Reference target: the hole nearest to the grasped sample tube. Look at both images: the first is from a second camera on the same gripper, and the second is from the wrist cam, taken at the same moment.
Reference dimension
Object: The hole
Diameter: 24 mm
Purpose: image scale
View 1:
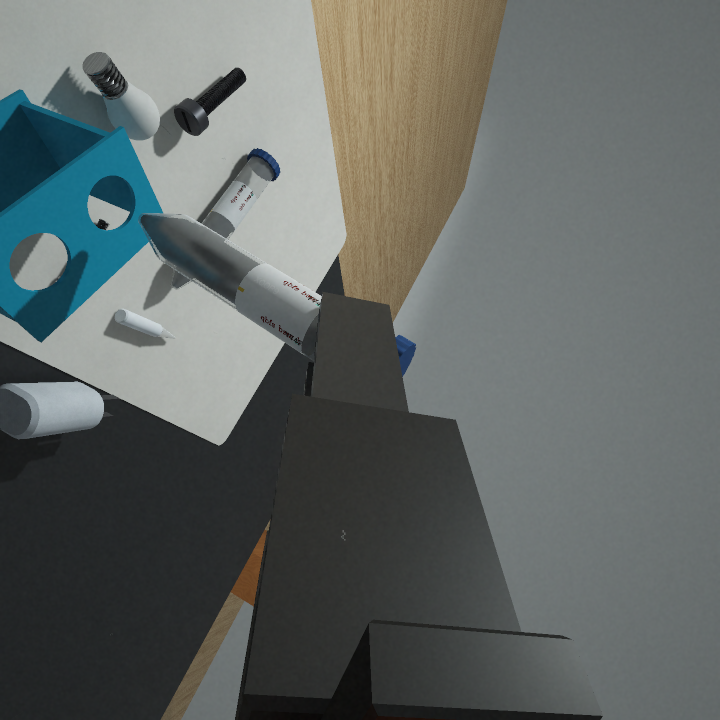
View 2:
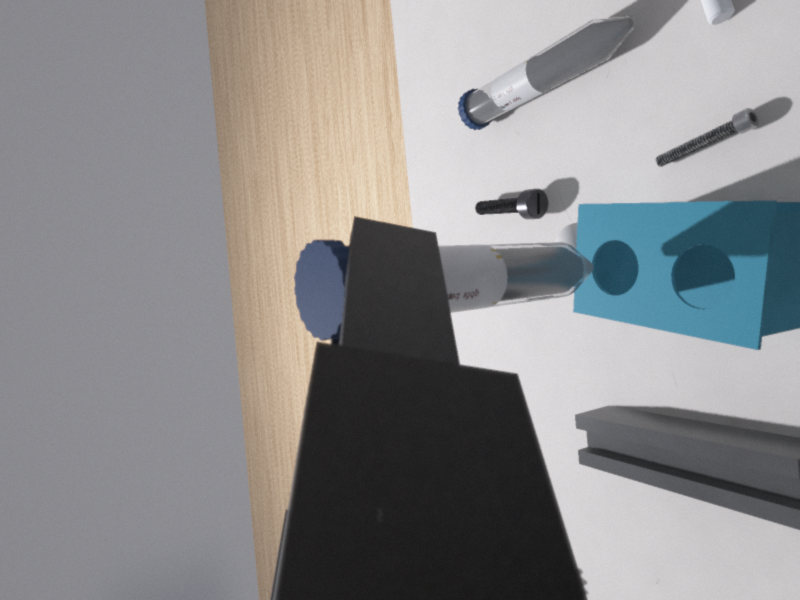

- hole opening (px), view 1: [112, 204]
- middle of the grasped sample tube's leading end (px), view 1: [143, 218]
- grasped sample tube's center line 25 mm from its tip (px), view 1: [185, 245]
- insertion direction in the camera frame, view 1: [-0.89, -0.40, 0.22]
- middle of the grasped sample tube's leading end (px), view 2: [587, 267]
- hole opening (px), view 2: [614, 267]
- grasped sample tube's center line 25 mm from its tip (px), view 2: [550, 270]
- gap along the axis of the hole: 16 mm
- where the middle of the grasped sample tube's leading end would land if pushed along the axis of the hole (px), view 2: [614, 265]
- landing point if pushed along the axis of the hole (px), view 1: [114, 206]
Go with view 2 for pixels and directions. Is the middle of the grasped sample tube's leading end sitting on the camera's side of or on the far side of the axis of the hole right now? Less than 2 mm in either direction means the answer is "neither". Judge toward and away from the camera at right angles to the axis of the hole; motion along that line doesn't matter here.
neither
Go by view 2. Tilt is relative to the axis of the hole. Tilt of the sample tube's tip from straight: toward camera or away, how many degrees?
Away, 8°
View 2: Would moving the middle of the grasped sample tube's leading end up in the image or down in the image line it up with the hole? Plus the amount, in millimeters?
1 mm down
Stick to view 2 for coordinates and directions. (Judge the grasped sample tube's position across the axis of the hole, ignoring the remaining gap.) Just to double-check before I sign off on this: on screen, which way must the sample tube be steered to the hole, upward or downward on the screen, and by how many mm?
Downward, 1 mm
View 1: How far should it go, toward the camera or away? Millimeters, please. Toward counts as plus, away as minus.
+1 mm
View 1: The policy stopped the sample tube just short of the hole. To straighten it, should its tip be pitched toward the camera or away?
Its tip should be pitched toward the camera.
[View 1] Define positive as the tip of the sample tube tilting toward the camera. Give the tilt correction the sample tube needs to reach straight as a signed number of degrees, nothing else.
4
